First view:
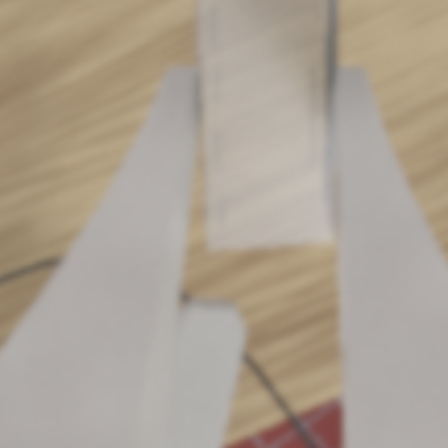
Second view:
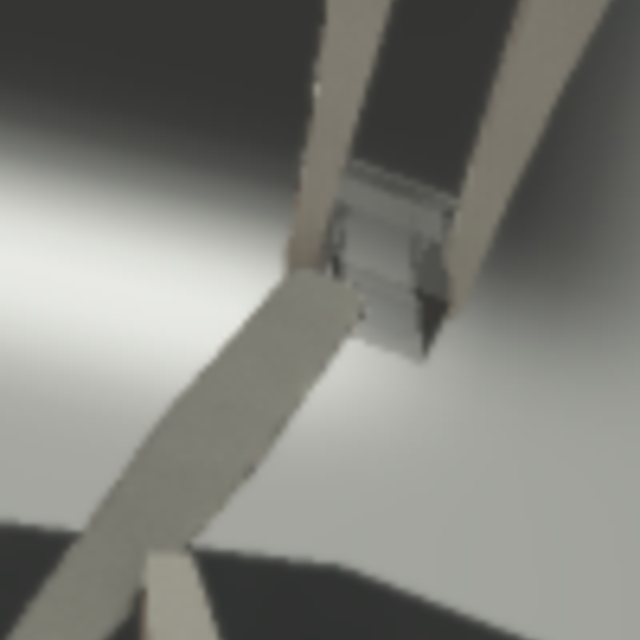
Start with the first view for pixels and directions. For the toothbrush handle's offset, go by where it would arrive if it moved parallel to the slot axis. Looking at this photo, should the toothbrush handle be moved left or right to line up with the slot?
It should be moved right.
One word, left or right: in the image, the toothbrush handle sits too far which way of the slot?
left
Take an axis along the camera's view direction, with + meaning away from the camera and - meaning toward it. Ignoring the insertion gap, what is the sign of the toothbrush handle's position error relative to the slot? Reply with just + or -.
-
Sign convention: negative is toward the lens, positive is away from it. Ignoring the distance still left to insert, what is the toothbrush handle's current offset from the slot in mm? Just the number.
-3.9
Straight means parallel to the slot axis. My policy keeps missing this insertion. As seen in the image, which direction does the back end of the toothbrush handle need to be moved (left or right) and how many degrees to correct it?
Right, 10 degrees
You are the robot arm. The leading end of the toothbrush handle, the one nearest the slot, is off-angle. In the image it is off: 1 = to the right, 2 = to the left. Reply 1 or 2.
1
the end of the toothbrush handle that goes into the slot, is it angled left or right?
right
